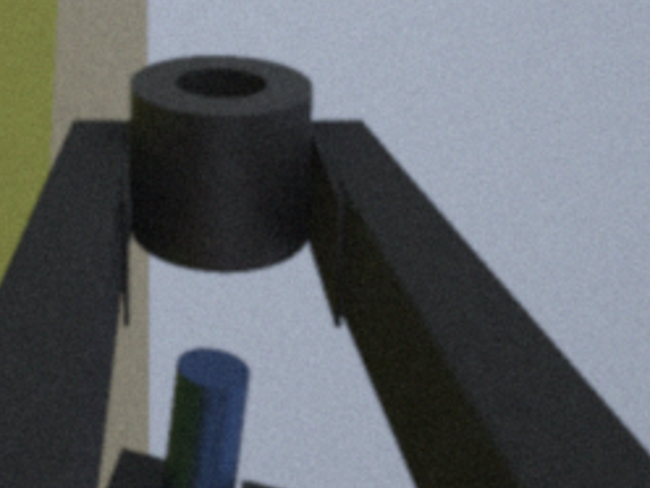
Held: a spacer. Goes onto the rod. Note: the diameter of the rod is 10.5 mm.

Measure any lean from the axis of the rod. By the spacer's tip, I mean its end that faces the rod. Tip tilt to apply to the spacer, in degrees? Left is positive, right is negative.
+6°

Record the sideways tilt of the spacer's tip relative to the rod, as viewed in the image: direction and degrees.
Right, 6°

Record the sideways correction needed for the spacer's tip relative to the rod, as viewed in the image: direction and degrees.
Left, 6°

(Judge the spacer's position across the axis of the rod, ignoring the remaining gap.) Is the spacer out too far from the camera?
No

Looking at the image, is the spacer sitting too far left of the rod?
Yes

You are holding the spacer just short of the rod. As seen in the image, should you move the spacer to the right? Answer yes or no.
Yes

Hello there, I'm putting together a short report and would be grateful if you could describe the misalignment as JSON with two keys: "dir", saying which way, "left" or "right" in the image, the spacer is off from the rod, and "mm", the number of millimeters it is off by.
{"dir": "left", "mm": 1.6}

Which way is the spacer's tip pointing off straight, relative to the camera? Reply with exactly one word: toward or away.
away

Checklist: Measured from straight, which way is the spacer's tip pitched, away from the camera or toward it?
The tip is pitched 3° away from the camera.

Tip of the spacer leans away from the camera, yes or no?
Yes
